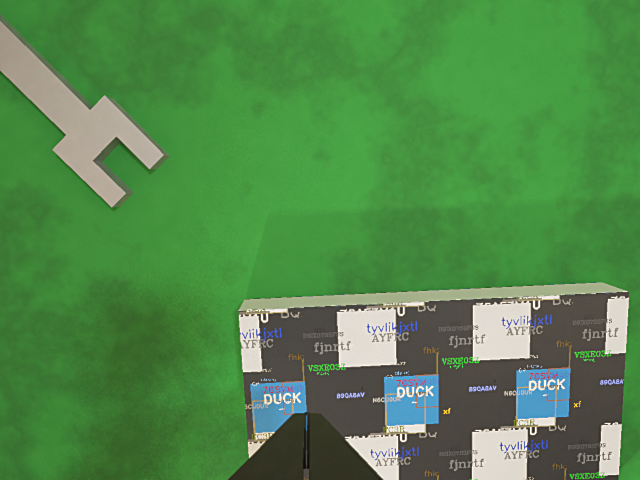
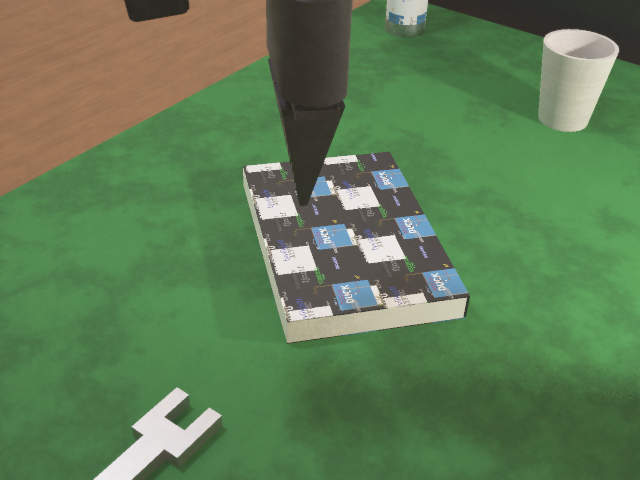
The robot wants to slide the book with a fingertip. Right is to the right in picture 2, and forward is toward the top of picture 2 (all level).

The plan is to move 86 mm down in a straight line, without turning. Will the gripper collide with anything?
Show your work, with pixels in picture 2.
Path of the gripper's tip: (302, 203) to (300, 304)
Height above the table: 90 mm to 4 mm
After 70 mm, a finger hits the book at (303, 285).
Answer: Yes
